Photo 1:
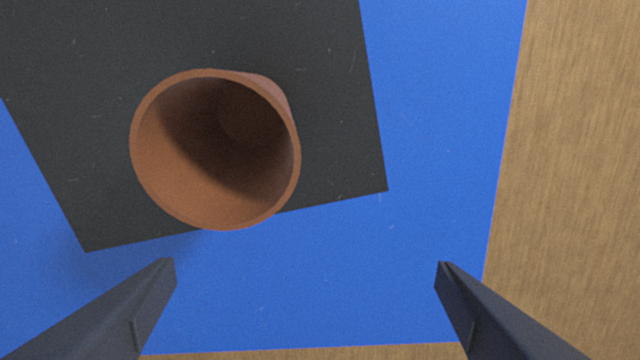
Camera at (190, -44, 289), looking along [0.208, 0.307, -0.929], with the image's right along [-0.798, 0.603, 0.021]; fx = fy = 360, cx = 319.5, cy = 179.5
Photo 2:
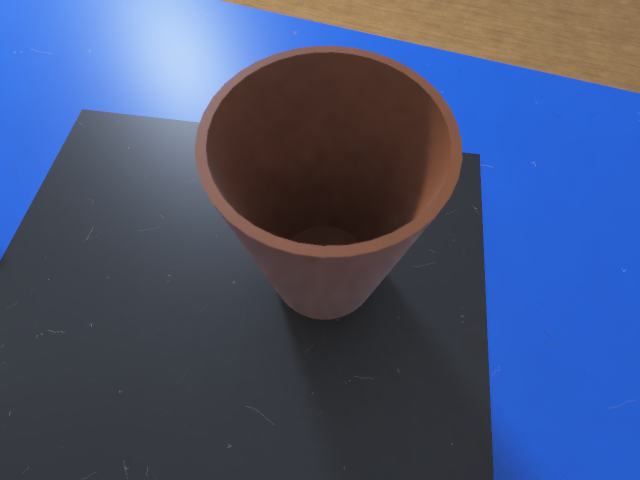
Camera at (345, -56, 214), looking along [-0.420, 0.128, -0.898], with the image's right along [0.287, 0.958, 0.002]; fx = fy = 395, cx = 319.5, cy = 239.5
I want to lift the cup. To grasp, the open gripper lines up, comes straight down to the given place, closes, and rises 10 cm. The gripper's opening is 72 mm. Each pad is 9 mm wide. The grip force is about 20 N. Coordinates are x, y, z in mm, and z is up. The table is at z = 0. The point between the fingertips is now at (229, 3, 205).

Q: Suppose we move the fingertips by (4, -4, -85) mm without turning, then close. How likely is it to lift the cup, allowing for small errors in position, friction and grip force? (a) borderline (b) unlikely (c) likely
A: b
